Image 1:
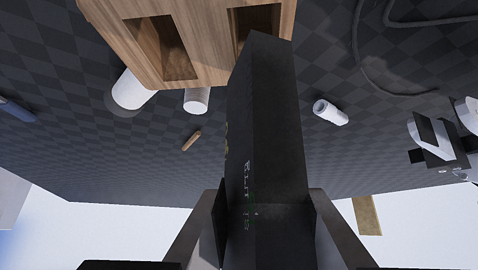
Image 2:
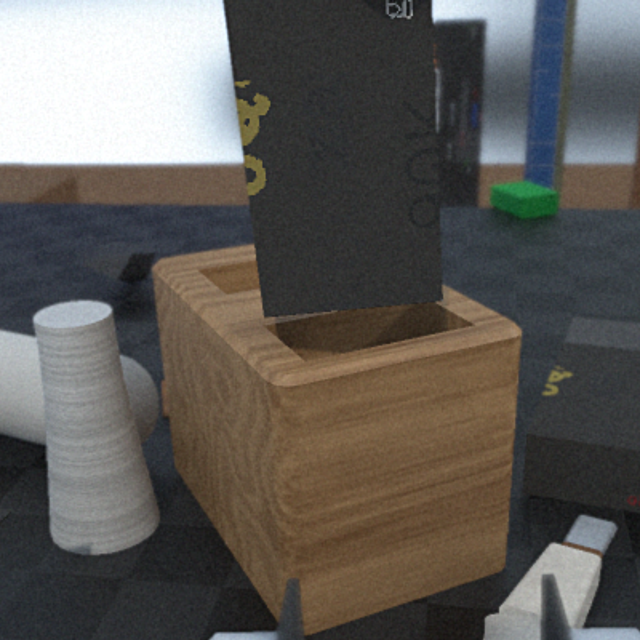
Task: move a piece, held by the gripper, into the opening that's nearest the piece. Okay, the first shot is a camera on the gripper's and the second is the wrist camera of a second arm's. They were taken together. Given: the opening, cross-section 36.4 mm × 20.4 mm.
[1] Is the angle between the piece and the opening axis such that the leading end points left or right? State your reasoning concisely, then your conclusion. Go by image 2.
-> Leading end at (351, 293)
50 mm back along its center line: (328, 13)
If it were straight, that would be at (346, 11)
The difference has a component of 18.3 px left
At about 5.95 px/mm, that's 18.3 / 5.95 = 3.1 mm
Its tail end leans asin(3.1 / 50) = 4° that way, so its leading end points right
Final answer: Right
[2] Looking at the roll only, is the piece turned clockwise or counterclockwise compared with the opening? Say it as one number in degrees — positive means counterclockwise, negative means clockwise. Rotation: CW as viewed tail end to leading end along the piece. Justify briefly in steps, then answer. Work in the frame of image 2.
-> Across its leading end, its midline runs from (265, 301) to (437, 285)
Matched to the opening, that would run from (272, 314) to (425, 274)
So it's rolled about 25° clockwise
Final answer: -25
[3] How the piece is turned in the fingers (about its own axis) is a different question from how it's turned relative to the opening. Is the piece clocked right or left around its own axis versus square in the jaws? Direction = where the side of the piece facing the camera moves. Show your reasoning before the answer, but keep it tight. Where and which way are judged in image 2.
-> Across its leading end, its midline runs from (265, 301) to (437, 285)
Square in the fingers, that would run from (272, 314) to (425, 274)
So it's rolled about 25° left
Final answer: Left
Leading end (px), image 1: (255, 64)
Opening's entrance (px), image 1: (255, 46)
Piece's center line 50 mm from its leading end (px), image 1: (258, 174)
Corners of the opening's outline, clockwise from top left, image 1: (226, 8), (281, 2), (275, 73), (237, 76)
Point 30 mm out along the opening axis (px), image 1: (257, 101)
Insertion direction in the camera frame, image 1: [0.01, -0.91, 0.42]
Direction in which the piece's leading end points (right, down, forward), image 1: [0.01, -0.94, 0.35]
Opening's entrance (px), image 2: (368, 325)
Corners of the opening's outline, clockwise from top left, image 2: (263, 325), (422, 295), (475, 325), (305, 361)
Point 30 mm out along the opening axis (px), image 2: (367, 171)
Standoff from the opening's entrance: 7.1 mm
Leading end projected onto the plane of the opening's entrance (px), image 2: (351, 328)
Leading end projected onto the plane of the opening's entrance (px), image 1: (254, 52)
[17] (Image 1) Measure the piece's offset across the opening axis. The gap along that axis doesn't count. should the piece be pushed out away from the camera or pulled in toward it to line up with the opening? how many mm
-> pulled in toward the camera, 3.4 mm
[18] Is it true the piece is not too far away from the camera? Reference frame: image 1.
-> No
